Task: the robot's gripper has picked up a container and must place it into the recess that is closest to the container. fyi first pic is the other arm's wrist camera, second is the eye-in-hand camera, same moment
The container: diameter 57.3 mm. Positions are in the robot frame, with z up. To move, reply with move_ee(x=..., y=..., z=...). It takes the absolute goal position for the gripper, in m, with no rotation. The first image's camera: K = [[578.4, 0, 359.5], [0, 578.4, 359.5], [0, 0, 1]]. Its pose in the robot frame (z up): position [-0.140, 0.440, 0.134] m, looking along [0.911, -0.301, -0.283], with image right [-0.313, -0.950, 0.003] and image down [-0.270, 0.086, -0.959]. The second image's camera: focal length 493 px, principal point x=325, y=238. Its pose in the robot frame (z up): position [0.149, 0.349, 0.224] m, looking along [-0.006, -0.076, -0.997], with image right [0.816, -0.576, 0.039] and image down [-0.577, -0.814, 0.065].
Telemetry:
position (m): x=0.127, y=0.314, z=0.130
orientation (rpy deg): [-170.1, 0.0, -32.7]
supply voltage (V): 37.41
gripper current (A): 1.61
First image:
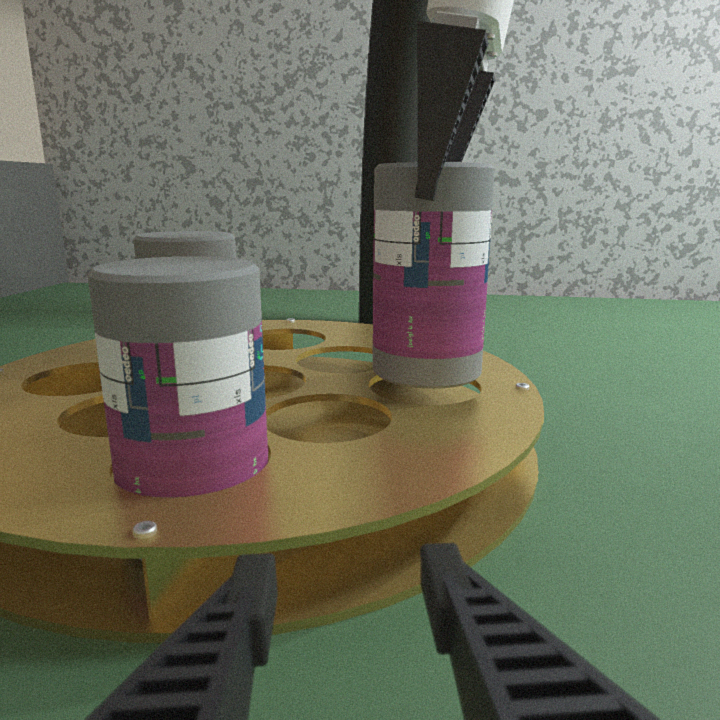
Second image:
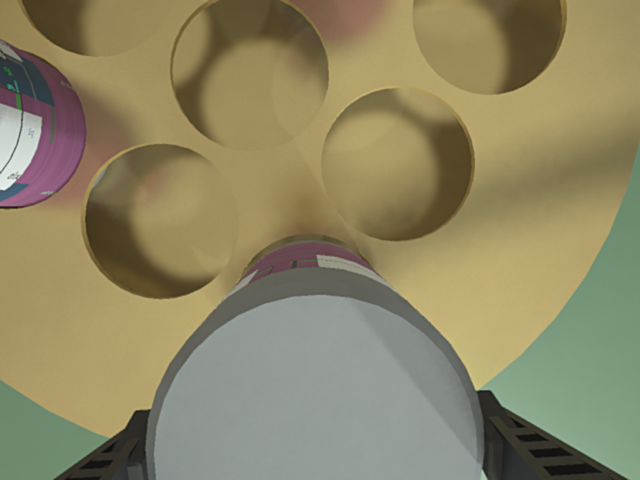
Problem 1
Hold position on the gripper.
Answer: move_ee(x=0.127, y=0.314, z=0.130)
